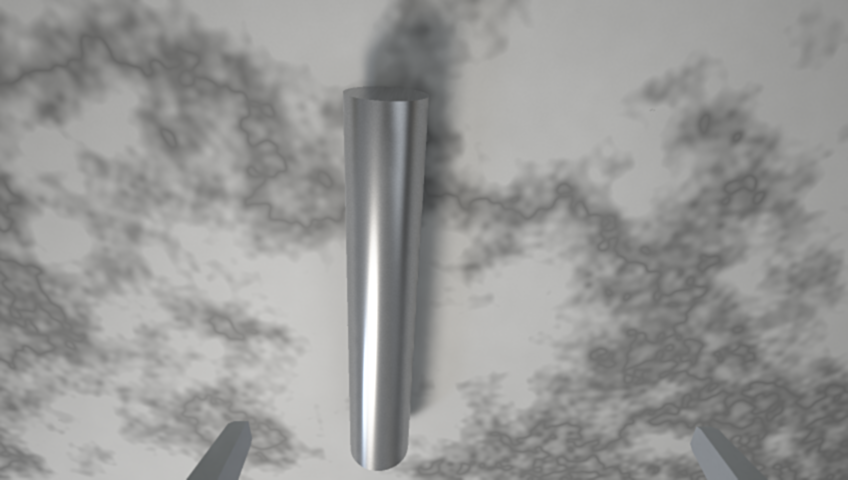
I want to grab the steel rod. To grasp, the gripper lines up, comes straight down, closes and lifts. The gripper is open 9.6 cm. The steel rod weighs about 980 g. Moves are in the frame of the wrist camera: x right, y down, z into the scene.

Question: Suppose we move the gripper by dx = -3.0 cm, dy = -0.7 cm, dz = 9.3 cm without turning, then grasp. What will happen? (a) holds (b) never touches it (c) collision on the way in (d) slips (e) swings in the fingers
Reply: d

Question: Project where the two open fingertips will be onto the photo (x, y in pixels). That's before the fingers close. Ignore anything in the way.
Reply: (262, 321) and (491, 324)
